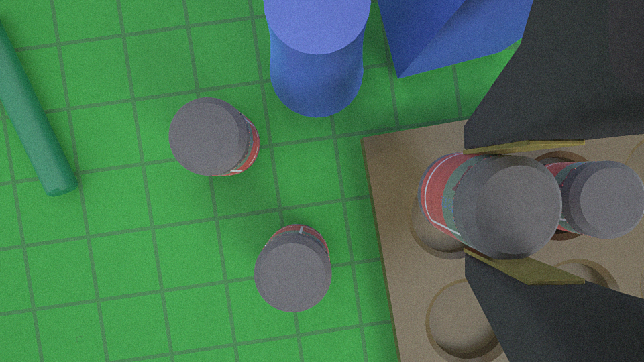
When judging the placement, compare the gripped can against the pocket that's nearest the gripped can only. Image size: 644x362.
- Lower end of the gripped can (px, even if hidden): (453, 192)
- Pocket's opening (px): (452, 214)
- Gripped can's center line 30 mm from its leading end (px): (516, 209)
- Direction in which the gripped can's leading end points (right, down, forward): [-0.11, -0.09, 0.99]
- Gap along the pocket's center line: 23.0 mm
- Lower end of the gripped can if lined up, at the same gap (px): (479, 222)
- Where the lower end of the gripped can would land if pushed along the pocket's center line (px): (430, 189)
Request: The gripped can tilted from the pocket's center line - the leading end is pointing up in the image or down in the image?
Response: Up
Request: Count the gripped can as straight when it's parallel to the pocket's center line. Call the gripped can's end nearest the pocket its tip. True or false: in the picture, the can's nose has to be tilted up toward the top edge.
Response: False
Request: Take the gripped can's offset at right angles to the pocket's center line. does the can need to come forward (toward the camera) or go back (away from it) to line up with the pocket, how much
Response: back, 9.3 mm
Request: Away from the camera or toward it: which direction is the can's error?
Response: Toward the camera.
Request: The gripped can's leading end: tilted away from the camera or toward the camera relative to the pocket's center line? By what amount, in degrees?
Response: Toward, 6 deg
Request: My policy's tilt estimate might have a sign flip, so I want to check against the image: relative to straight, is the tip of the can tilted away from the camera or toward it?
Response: The tip is tilted toward the camera.
